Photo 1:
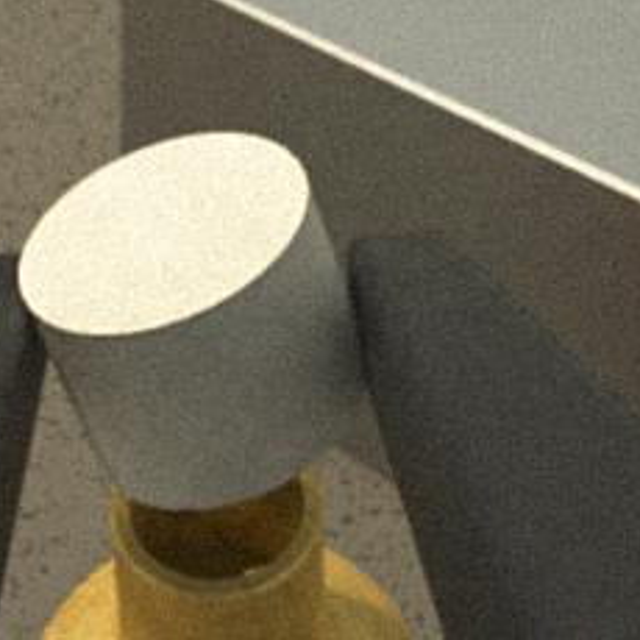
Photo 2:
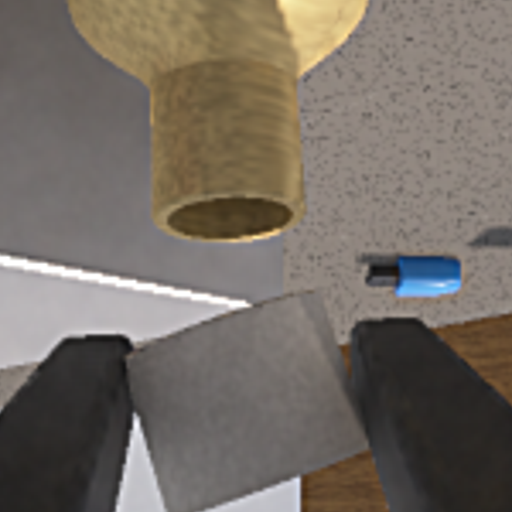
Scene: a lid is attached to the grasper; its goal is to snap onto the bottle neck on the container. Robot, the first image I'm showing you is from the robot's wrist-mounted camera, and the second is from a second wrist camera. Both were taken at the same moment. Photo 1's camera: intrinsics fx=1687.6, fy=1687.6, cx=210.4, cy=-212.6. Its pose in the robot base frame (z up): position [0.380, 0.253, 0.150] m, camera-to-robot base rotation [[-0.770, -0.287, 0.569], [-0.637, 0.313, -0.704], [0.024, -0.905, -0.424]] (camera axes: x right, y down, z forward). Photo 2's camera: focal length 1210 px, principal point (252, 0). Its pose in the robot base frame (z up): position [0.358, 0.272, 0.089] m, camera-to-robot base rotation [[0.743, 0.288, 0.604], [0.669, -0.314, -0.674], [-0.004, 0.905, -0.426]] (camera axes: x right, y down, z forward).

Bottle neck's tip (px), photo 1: (216, 501)
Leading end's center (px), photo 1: (231, 397)
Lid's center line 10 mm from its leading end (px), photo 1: (181, 273)
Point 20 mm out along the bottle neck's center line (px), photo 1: (206, 279)
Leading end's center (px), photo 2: (221, 326)
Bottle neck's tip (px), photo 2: (230, 218)
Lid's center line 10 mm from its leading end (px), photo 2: (258, 440)
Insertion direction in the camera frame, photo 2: [-0.06, -0.87, 0.48]
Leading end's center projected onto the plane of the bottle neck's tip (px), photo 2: (216, 219)
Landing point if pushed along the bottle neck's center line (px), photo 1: (235, 501)
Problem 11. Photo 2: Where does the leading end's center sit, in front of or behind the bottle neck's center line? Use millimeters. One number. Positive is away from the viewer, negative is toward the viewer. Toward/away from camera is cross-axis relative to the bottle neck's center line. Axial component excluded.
-0.1
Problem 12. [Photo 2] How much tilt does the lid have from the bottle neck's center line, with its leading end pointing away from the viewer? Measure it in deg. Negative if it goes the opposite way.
-8
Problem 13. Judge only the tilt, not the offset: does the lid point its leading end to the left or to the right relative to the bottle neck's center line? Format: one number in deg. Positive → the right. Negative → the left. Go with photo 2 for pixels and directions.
-16
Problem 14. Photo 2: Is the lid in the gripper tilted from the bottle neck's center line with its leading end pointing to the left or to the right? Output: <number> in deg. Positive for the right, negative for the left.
-16
